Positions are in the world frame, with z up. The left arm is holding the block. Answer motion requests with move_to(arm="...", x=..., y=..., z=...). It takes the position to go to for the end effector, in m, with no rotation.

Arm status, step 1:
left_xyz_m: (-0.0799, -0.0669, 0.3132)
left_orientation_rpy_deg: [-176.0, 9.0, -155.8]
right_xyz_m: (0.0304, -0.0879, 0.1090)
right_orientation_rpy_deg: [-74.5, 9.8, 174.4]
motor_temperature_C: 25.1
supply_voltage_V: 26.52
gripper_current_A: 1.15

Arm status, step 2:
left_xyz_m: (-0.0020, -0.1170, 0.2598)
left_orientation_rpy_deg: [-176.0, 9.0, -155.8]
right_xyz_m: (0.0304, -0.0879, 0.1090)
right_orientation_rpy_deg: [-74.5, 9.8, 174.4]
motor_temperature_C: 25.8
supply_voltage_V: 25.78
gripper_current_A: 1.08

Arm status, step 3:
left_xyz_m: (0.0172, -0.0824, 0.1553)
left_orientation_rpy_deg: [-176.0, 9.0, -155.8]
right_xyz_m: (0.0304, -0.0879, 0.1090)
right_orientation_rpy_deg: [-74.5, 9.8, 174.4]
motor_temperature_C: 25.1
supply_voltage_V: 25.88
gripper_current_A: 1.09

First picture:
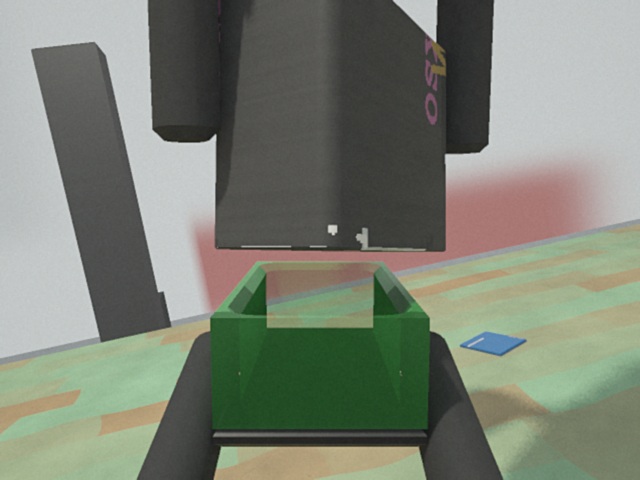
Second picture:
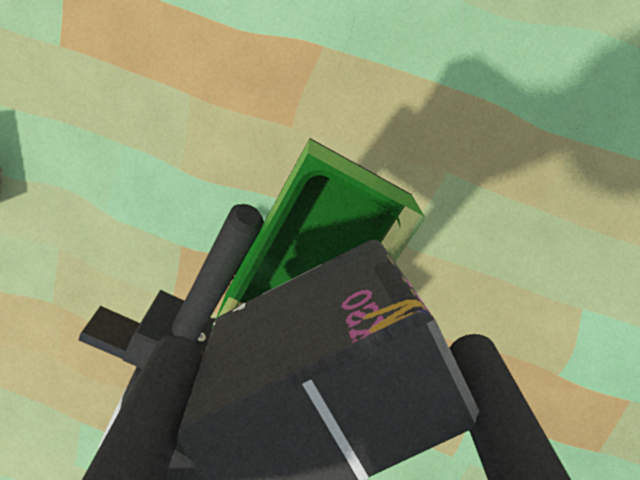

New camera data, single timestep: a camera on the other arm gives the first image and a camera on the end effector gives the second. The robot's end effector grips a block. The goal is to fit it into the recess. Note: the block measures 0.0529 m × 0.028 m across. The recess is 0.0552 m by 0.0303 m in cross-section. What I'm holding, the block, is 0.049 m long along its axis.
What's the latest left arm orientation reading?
[-176.0, 9.0, -155.8]
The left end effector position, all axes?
(0.0172, -0.0824, 0.1553)
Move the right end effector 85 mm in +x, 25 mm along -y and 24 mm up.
move_to(arm="right", x=0.1154, y=-0.1129, z=0.1330)
